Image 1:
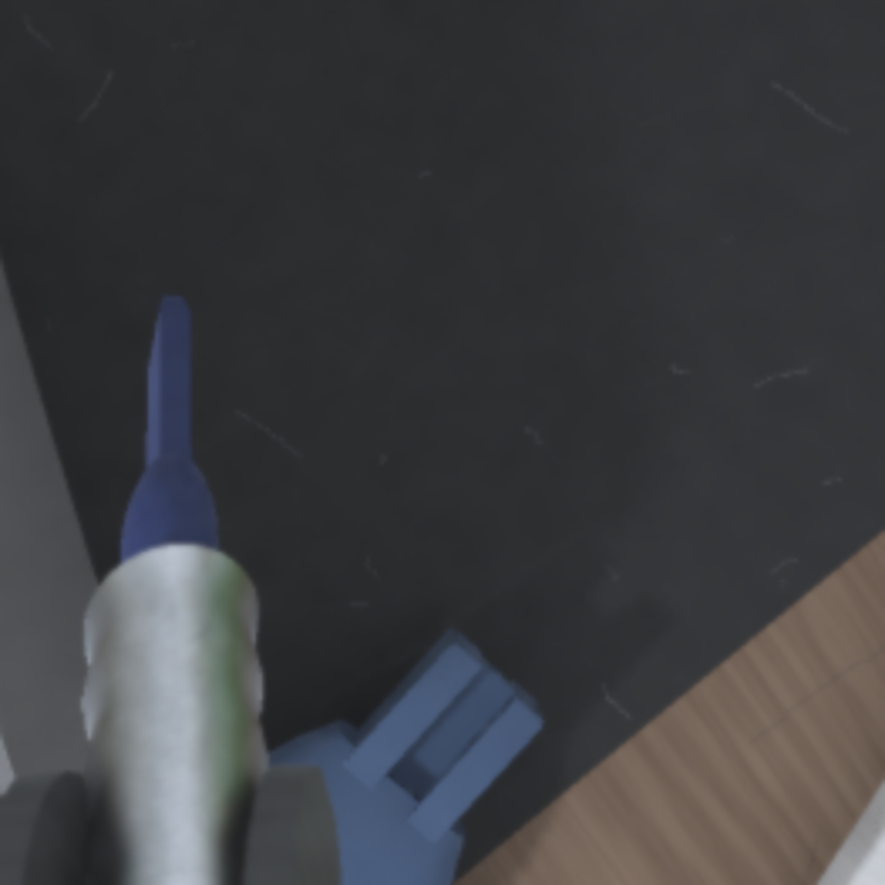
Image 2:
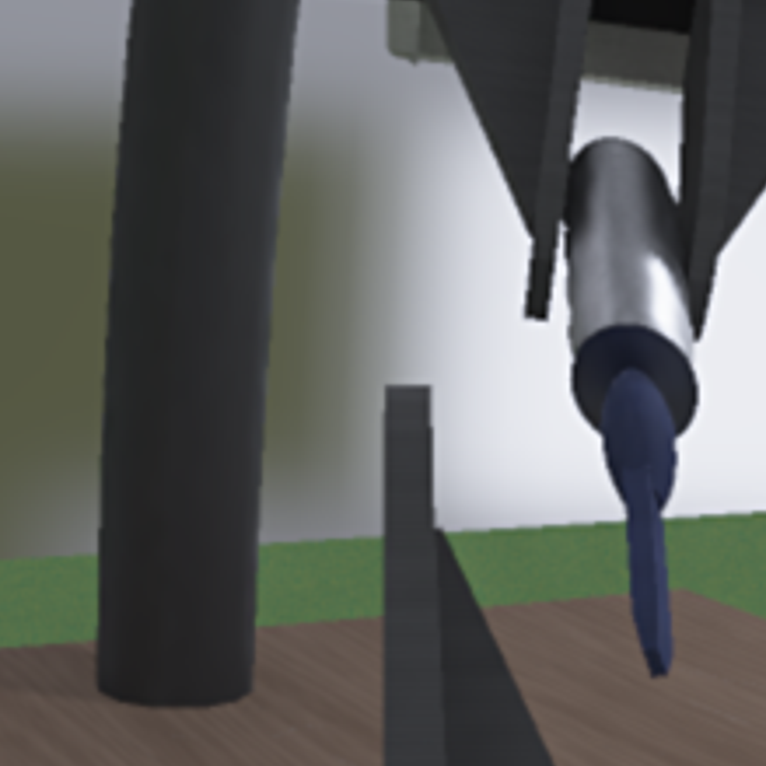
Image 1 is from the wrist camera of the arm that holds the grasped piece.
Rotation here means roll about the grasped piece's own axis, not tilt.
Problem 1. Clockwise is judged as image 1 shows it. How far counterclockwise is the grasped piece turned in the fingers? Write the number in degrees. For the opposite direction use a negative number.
-19

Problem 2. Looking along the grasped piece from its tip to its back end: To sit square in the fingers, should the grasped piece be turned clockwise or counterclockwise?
clockwise
